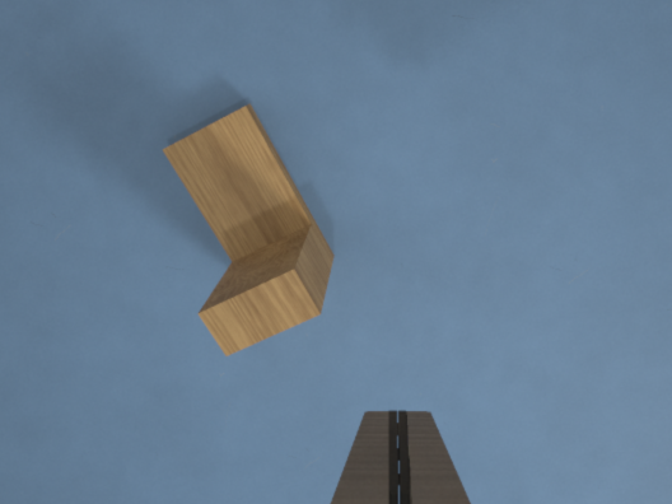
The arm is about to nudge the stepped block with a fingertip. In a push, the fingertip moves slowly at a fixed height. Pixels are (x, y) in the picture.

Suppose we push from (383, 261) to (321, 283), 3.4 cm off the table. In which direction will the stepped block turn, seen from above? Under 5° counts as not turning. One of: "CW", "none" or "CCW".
CW
